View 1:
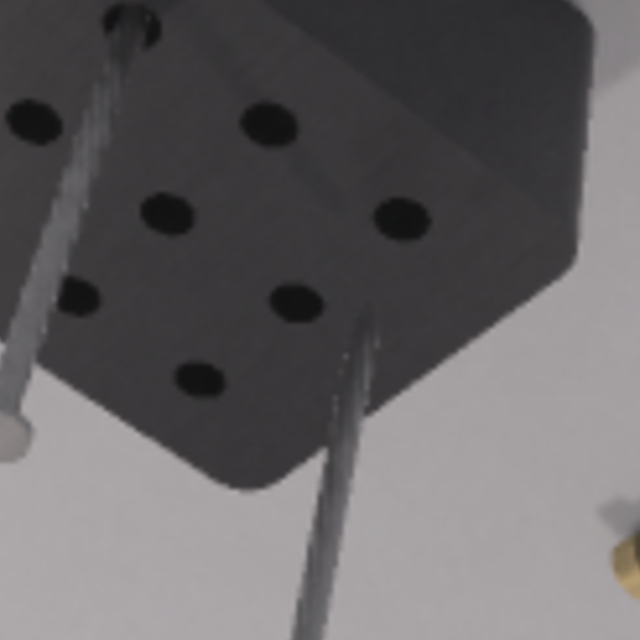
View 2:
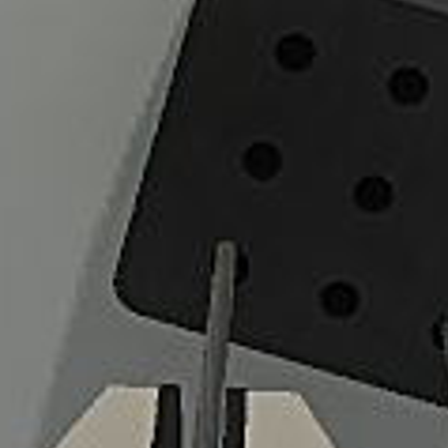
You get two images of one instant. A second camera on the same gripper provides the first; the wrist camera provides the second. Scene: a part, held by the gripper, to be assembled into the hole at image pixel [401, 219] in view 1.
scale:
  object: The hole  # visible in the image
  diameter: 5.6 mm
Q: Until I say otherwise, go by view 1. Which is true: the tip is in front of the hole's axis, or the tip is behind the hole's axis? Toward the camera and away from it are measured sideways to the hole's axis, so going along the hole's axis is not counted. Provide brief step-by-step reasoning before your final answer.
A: View 1: tip at [369, 303], hole at [401, 219]
View 2: tip at [227, 241], hole at [229, 266]
Let g be the gap along the axis, d the offset away from view 1's camera, and s the offset to the right in view 1
s ≈ -1.6 mm
In view 1 it looks 8.3 mm out along the axis: 0.68 g + 0.74 d = 8.3
In view 2 it looks -3.3 mm out along the axis: 0.36 g - 0.87 d + 0.35 s = -3.3
Solving: g = 6.1 mm, d = 5.7 mm
Answer: Behind

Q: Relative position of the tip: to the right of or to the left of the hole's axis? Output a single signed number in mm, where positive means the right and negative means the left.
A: -1.6

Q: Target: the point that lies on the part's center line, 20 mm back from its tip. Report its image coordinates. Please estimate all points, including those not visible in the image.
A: [339, 463]

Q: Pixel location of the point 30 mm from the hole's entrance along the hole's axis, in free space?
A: [360, 457]

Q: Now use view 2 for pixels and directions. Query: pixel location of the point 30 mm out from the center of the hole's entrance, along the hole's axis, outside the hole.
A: [220, 357]

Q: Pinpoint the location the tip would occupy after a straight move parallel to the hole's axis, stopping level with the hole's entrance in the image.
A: [229, 226]

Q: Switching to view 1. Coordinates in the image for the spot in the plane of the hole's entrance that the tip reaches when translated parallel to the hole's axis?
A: [377, 259]
